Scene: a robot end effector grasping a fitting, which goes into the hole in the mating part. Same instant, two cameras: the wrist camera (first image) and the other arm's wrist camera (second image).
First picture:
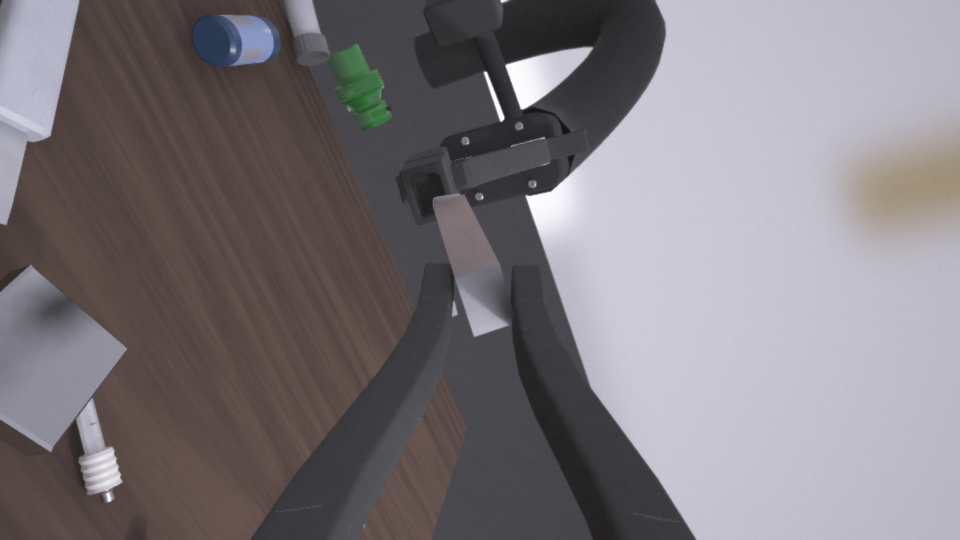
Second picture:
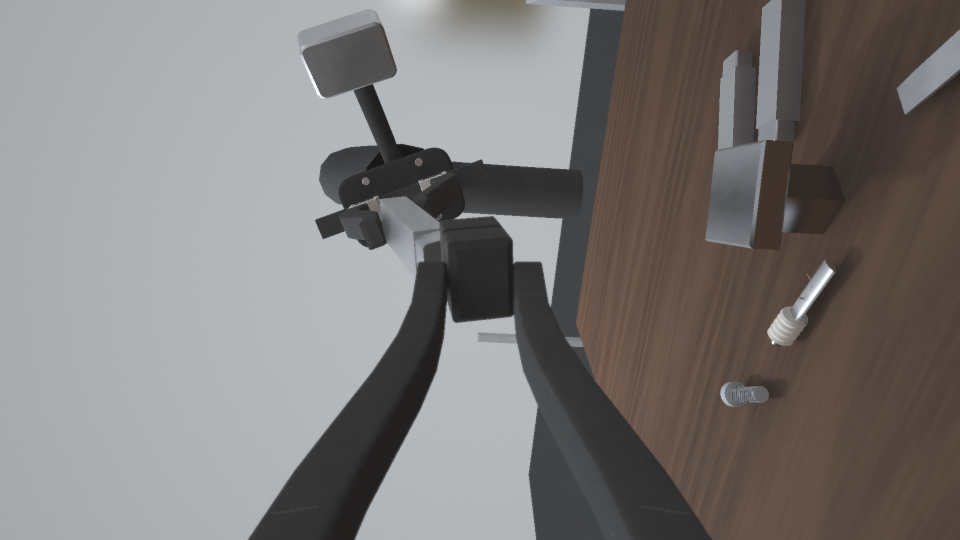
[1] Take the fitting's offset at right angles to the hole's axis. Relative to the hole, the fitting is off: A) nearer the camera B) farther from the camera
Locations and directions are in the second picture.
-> B
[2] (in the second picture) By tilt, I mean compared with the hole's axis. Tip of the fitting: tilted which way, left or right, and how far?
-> 10° to the right
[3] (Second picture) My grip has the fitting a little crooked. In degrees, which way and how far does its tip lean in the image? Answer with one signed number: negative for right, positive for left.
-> -10°
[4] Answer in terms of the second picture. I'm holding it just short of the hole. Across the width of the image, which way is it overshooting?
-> To the left.
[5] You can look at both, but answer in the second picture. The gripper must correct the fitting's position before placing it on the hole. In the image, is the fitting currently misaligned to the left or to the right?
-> To the left
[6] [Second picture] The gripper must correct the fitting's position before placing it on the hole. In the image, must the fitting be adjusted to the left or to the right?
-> To the right
